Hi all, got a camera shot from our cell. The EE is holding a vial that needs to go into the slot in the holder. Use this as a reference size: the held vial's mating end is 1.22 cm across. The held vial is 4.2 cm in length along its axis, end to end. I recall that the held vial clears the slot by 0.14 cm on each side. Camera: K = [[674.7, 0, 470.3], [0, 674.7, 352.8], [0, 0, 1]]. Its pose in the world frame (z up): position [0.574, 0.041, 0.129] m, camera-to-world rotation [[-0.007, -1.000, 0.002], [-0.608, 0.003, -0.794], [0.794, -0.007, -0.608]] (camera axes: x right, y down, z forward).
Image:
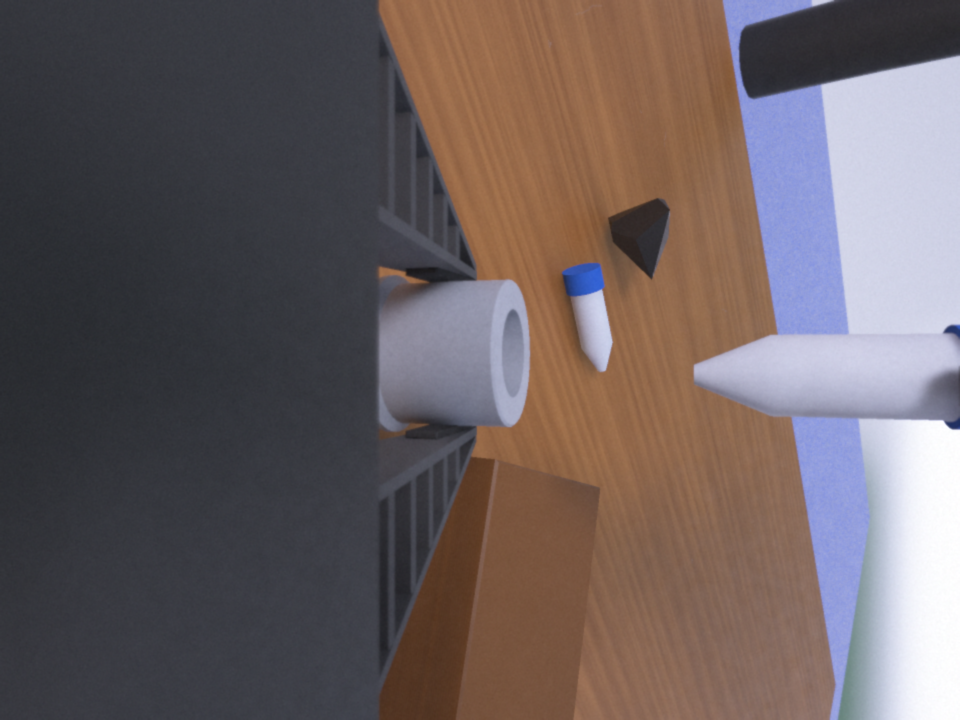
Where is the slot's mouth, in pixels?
(513, 353)

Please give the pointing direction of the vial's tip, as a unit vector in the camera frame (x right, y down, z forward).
[-0.94, 0.00, 0.33]

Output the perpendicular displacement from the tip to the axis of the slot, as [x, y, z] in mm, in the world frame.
[3.3, -0.1, 0.0]

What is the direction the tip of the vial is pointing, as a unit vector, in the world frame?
[0.01, 0.31, -0.95]

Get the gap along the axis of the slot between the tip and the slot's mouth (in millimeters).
28.9

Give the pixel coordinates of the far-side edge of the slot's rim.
(524, 353)

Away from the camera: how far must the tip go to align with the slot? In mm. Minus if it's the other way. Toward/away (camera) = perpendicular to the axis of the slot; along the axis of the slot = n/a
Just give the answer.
+0.1

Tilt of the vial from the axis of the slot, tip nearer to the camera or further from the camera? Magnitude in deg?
1° further

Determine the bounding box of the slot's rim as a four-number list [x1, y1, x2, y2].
[501, 309, 523, 397]

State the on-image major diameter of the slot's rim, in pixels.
88

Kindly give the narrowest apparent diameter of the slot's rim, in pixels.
22

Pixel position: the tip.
(694, 374)

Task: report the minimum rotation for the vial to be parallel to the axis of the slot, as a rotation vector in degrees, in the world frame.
[1, 0, 0]

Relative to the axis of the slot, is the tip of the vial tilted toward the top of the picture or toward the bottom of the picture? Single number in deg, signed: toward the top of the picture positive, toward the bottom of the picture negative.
0

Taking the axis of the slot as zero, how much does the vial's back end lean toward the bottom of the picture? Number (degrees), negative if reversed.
0

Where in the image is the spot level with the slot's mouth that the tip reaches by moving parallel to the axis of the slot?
(513, 372)

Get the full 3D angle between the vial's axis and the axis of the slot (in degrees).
1
